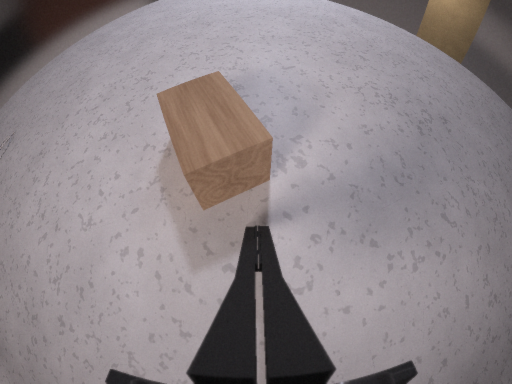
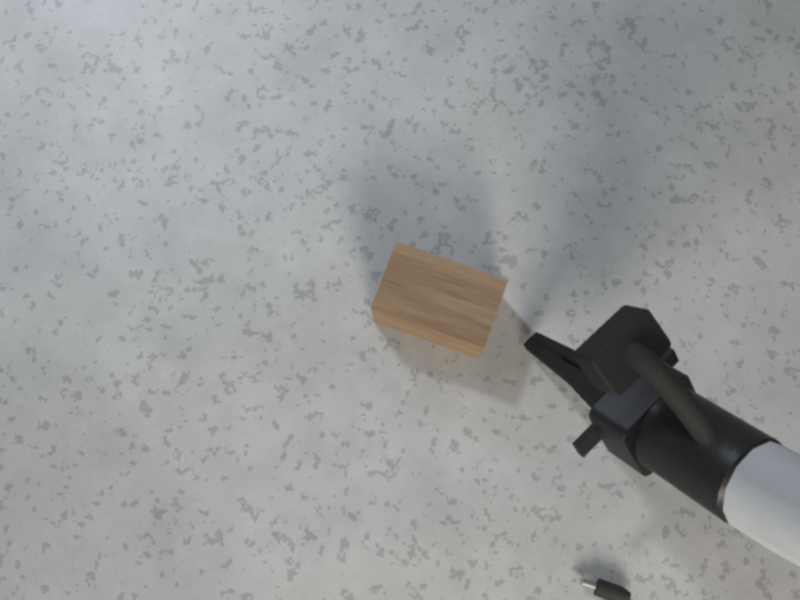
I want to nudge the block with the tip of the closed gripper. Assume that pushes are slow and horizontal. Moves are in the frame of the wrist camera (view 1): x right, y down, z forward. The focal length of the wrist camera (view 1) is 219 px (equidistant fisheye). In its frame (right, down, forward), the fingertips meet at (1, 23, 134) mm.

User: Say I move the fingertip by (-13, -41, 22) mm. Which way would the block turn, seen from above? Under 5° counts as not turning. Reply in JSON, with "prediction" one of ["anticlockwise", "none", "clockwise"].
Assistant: {"prediction": "anticlockwise"}
